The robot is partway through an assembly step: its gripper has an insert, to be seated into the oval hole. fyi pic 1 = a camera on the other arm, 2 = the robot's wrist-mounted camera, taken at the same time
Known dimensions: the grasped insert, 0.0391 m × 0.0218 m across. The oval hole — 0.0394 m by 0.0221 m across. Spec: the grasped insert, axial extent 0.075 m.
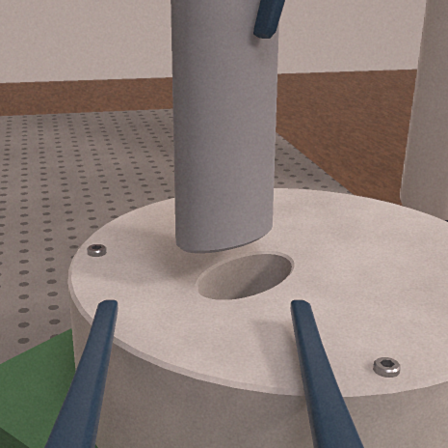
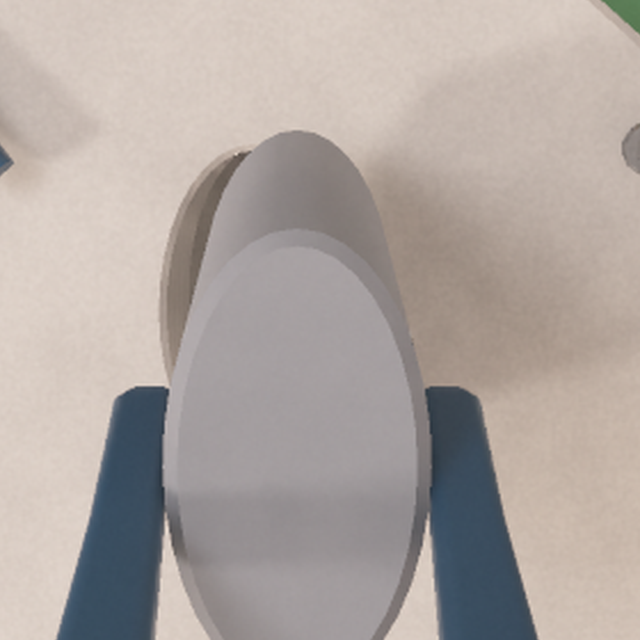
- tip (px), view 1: (225, 236)
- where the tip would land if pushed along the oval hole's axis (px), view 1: (224, 271)
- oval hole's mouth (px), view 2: (255, 313)
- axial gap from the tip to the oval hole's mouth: 12 mm
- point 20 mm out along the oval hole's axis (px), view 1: (248, 213)
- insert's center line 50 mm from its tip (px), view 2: (297, 399)

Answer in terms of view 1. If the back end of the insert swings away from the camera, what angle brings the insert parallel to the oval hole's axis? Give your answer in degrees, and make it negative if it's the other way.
-5

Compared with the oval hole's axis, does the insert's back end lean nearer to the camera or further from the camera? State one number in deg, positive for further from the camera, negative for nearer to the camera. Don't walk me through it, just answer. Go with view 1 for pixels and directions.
5
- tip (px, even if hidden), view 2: (297, 298)

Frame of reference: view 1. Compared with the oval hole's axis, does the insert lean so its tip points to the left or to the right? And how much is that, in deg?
right, 1°
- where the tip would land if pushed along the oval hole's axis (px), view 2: (304, 285)
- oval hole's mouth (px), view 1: (246, 273)

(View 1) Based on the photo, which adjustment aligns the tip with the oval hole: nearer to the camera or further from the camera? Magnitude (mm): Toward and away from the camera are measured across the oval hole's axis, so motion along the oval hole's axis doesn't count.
nearer, 1 mm

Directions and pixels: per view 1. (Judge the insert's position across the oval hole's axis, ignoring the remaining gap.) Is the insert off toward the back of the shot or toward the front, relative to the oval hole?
Toward the back
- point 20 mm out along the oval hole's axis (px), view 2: (239, 336)
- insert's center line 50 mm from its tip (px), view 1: (227, 67)
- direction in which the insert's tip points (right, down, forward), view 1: [0.00, 0.93, 0.36]

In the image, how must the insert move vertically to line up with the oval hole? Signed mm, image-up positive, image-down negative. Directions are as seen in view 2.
-3 mm

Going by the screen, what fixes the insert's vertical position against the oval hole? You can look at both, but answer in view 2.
Bring it lower
